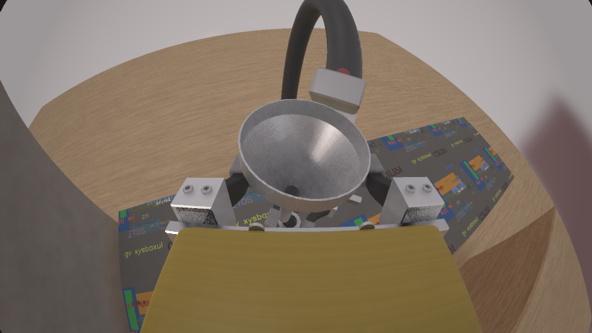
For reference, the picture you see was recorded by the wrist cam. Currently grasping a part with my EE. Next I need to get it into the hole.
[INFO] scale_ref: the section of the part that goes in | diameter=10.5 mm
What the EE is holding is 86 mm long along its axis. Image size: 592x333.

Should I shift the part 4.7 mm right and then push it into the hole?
No. Tilt the part's rear end 5° left, pivoting on its tip. Then make that move, and push it straight in.

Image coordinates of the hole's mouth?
(289, 221)

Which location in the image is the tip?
(283, 217)

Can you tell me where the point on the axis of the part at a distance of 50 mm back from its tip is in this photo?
(294, 183)

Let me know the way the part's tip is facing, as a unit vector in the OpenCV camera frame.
[-0.17, 0.57, 0.80]

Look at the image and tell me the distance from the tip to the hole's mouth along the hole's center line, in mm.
7.0 mm

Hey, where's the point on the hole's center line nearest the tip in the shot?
(290, 217)

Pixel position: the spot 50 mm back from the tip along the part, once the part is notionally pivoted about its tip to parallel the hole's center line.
(286, 182)
